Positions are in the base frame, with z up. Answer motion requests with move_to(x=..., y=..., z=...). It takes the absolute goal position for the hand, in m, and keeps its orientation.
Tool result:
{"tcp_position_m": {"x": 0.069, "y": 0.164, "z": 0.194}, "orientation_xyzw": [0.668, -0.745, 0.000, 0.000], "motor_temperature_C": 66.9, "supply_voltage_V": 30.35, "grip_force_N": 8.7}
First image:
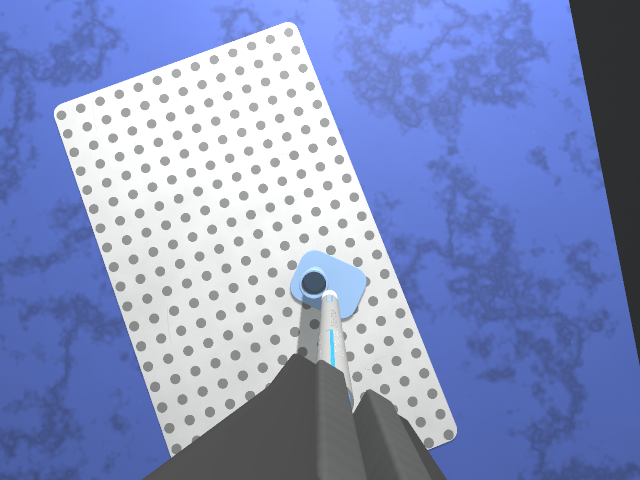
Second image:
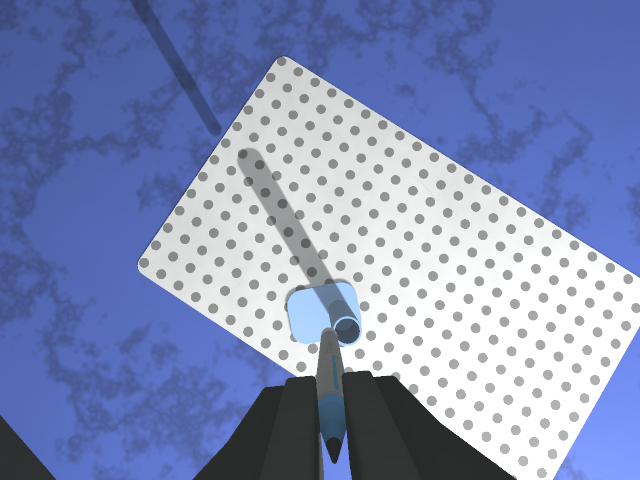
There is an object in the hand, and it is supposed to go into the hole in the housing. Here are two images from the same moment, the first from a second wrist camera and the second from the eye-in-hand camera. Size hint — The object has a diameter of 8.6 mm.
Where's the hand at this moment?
{"x": 0.069, "y": 0.164, "z": 0.194}
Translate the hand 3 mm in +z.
move_to(x=0.069, y=0.164, z=0.197)
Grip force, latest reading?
8.7 N
